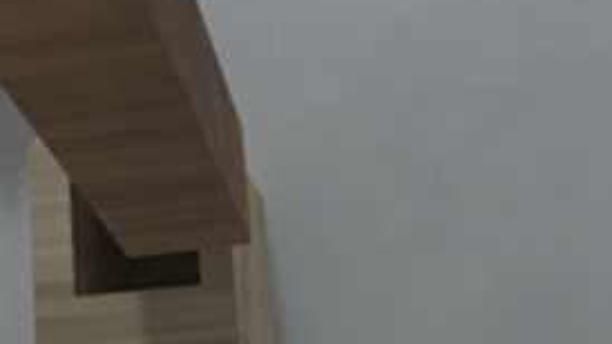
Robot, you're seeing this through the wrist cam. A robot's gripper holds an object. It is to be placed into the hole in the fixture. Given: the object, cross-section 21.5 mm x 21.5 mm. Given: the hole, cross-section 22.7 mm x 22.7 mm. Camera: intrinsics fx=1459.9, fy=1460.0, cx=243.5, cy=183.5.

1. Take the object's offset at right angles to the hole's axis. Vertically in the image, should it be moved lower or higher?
Lower

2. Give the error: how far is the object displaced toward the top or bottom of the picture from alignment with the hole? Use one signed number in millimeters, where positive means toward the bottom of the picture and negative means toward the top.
-5.1 mm

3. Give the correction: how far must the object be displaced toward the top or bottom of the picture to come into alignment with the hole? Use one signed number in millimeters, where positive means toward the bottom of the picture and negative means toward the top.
+5.1 mm

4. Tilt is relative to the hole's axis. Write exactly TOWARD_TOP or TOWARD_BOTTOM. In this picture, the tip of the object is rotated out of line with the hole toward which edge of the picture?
TOWARD_BOTTOM

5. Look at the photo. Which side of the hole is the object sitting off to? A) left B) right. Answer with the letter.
B
